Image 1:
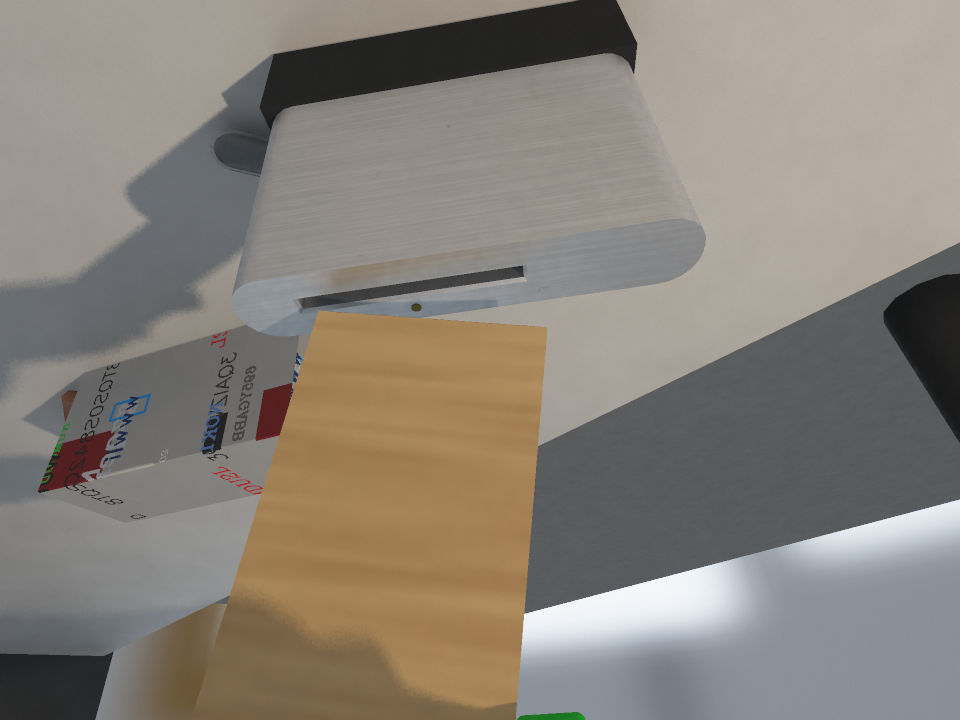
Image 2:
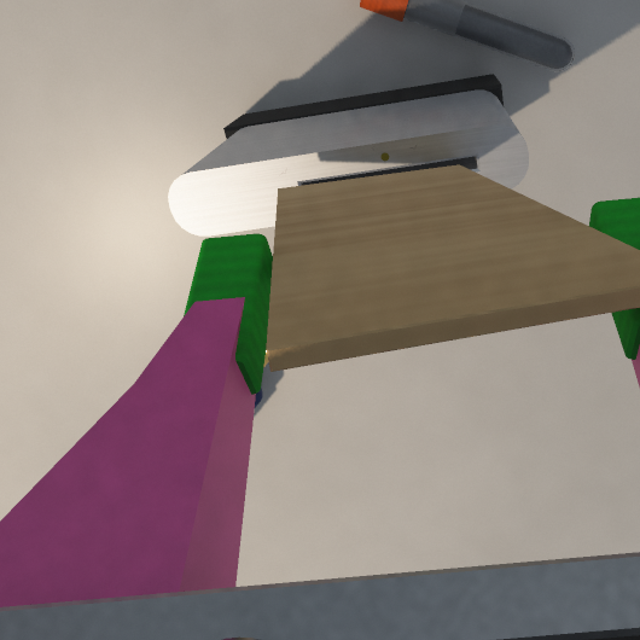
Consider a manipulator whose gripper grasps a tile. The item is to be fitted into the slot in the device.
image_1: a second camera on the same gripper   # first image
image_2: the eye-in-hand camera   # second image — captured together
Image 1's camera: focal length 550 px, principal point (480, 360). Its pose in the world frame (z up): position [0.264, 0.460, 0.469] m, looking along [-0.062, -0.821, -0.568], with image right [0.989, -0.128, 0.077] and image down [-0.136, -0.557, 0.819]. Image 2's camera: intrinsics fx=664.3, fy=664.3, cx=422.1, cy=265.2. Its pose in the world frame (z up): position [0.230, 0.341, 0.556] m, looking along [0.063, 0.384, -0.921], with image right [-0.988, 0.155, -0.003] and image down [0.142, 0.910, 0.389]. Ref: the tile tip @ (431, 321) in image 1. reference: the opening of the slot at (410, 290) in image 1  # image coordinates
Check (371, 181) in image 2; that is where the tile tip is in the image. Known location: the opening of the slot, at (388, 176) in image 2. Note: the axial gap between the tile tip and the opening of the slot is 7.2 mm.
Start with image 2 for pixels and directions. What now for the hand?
Swing the tile's back end 9° to the left and 10° away from the viewer, pivoting on its tip. Turn it 4° anticlockwise, as seen from its back end. Move the tile 3.8 mm to the right. Then push it straight in.

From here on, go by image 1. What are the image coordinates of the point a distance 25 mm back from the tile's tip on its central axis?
(405, 449)

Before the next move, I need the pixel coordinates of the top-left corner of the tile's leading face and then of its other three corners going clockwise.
(318, 310), (547, 326), (547, 333), (322, 316)

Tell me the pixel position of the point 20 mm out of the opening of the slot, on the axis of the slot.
(411, 377)

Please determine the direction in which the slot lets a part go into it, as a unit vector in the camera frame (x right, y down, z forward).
[-0.08, -0.82, 0.57]

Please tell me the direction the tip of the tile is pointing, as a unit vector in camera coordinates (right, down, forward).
[0.13, -0.88, 0.46]

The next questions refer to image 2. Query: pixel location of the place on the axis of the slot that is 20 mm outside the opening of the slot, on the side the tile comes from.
(384, 200)

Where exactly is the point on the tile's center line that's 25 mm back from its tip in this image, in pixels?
(386, 198)

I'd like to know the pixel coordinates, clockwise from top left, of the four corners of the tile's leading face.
(278, 188), (459, 164), (460, 174), (279, 198)

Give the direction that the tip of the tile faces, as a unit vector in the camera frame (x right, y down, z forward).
[-0.19, -0.26, 0.95]

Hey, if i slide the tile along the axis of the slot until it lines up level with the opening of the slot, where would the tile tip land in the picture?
(373, 173)

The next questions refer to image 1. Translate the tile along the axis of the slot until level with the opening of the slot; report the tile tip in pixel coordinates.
(430, 292)

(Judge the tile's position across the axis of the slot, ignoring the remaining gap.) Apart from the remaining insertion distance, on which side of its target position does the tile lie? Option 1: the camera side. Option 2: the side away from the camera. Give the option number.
2

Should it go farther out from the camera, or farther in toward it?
Farther in toward the camera, 0.6 mm.
